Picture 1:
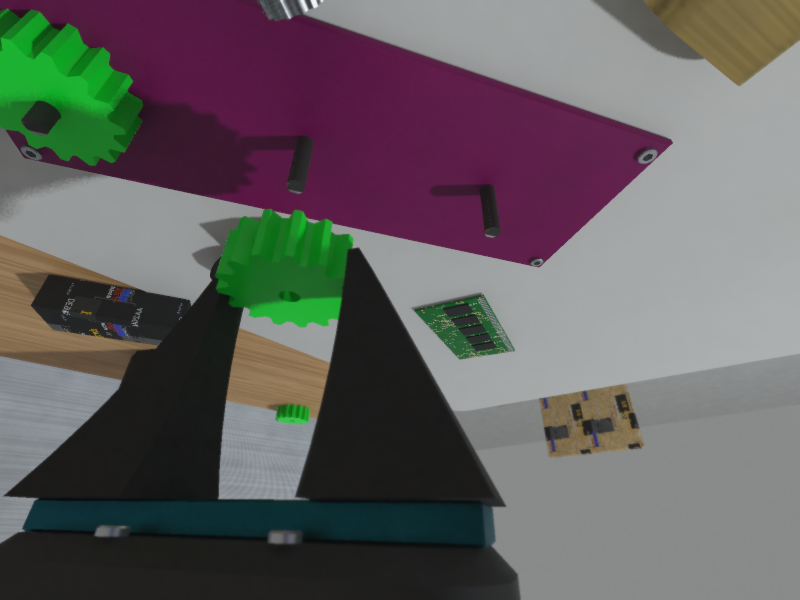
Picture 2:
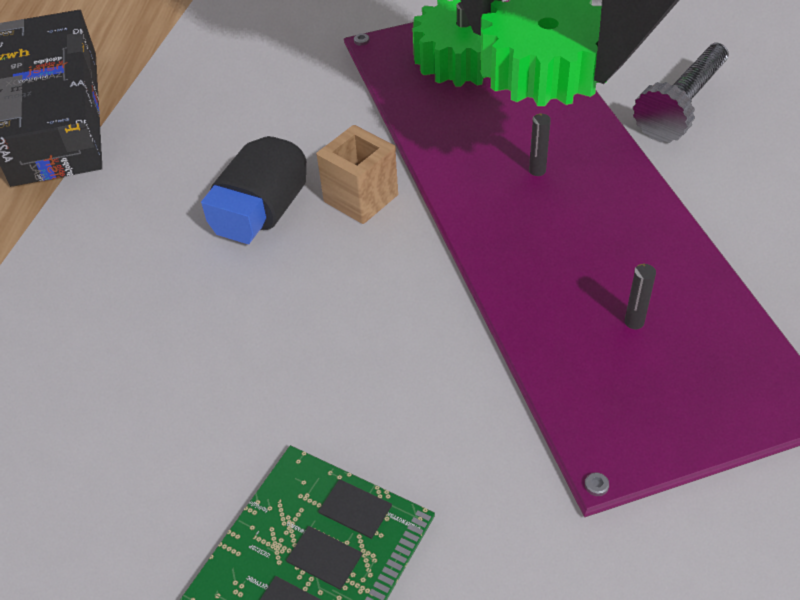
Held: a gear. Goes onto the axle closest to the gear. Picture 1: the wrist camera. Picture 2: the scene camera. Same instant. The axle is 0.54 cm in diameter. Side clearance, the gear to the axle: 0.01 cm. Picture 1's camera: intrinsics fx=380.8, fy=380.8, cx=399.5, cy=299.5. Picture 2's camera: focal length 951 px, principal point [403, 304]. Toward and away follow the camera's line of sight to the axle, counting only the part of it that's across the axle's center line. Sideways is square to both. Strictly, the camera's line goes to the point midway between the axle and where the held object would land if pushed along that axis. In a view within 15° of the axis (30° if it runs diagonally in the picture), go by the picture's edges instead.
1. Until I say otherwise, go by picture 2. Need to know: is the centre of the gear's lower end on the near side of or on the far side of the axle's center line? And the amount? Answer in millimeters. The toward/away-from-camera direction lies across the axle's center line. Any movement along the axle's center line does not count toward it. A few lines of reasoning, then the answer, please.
Picture 2: leading end at [544, 65], axle at [541, 119]
Picture 1: leading end at [297, 255], axle at [295, 186]
Let g be the gap along the axis, d the offset away from picture 2's camera, and s the offset to the right in picture 2
s ≈ -0.3 mm
In picture 2 it looks 14.6 mm out along the axis: 0.78 g + 0.62 d = 14.6
In picture 1 it looks 4.5 mm across the axis (right is positive): -0.93 d + 0.36 s = 4.5
Solving: g = 22.7 mm, d = -5.0 mm
So: Near side, 5.0 mm

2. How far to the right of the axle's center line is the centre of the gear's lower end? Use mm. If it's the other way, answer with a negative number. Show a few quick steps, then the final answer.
Leading end at [544, 65], axle at [541, 119]
Gap along the axis ≈ 22.6 mm
Pushed straight on, it lands at [539, 129]
Its miss has a component of 1.1 px left
Scale that way ≈ 3.39 px/mm
Offset = 1.1 / 3.39 = 0.3 mm
So: -0.3
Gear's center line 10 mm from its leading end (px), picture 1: [291, 285]
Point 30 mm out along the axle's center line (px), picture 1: [277, 269]
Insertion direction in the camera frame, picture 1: [0.02, -0.86, 0.51]
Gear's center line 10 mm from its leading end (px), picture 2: [547, 34]
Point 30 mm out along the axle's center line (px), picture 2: [548, 32]
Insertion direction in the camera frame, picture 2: [0.05, 0.65, 0.76]
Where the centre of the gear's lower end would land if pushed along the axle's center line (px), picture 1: [309, 196]

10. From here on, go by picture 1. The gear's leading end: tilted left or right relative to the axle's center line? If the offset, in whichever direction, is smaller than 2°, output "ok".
ok

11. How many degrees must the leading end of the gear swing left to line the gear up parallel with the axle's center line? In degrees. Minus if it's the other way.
0

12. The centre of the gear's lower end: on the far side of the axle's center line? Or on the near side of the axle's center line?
Far side

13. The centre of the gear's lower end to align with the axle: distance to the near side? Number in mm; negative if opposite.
2.2
